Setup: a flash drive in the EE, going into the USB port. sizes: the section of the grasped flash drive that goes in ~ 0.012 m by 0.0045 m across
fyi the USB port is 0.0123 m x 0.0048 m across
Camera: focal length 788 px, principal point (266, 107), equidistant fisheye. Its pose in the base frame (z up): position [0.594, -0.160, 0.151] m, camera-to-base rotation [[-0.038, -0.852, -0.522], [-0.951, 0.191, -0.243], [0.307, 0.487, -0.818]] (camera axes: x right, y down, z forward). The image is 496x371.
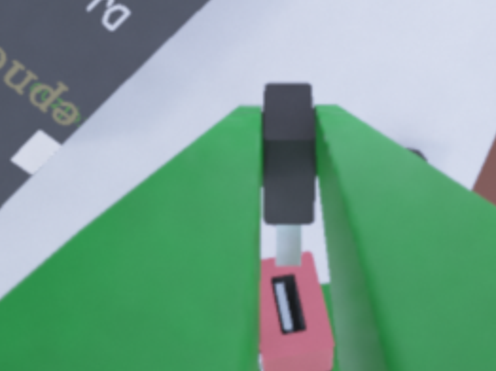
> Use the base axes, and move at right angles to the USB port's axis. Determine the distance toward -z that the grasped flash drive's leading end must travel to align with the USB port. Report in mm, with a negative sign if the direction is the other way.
-7
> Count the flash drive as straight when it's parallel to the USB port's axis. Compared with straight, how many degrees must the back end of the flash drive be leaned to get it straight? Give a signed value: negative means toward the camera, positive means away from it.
-14°
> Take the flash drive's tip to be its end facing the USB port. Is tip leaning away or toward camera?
toward
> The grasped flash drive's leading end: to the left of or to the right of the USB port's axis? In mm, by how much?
0 mm
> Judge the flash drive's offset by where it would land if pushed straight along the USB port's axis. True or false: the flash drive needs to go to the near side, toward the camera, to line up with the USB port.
True
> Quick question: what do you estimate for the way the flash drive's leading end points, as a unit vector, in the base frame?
[-1.00, 0.00, -0.09]
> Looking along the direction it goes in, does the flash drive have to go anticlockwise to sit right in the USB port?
Yes
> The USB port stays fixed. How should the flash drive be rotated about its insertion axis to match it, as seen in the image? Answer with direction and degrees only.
counterclockwise 10 degrees
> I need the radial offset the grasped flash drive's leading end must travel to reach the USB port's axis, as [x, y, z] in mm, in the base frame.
[-2.6, 2.5, 6.9]
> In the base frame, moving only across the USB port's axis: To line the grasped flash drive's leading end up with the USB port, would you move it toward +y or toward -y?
+y
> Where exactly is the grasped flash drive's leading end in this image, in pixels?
(287, 242)
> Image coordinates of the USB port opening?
(288, 303)
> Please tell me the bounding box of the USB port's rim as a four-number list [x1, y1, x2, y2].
[269, 272, 307, 335]
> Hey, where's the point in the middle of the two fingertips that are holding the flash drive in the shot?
(288, 125)
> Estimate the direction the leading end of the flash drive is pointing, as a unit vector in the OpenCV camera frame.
[0.01, 0.80, 0.60]
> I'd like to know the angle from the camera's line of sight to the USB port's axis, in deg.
25°
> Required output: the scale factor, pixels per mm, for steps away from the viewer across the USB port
4.8
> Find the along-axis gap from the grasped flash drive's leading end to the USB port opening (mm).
10 mm
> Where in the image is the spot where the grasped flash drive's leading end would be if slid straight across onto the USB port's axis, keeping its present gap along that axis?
(287, 280)
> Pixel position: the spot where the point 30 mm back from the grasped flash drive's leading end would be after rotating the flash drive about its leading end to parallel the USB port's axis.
(283, 145)
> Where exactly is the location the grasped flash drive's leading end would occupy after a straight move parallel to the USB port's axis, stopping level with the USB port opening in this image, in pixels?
(288, 266)
